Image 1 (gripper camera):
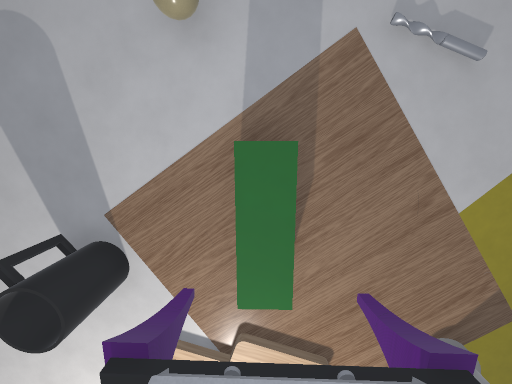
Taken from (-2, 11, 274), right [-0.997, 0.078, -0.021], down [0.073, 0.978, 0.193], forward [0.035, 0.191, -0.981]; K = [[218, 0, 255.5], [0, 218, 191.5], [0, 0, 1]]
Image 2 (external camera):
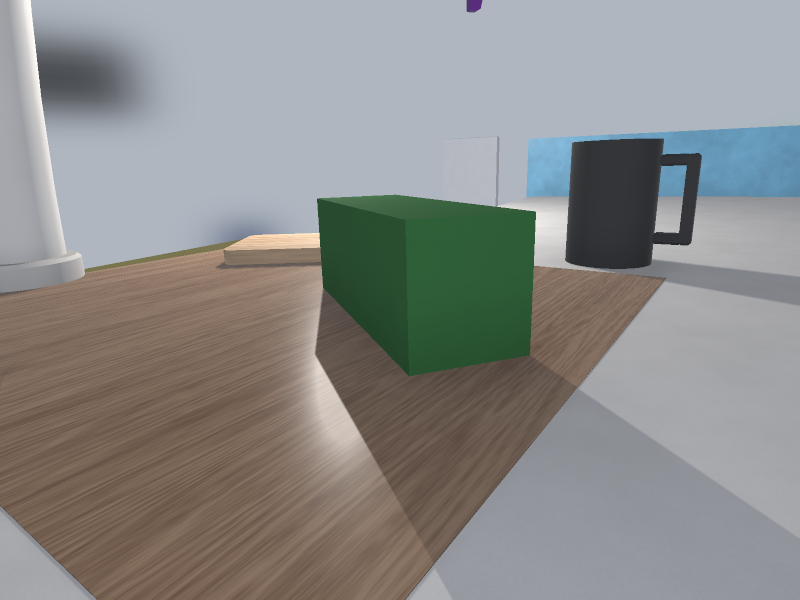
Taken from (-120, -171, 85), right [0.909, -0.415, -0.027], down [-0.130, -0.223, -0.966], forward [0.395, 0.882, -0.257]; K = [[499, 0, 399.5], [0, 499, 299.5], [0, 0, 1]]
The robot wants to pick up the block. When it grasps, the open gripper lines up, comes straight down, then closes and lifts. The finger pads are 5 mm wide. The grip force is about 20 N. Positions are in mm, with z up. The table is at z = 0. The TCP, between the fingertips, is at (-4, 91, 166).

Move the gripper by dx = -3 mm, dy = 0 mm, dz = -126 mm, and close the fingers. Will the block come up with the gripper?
Yes.
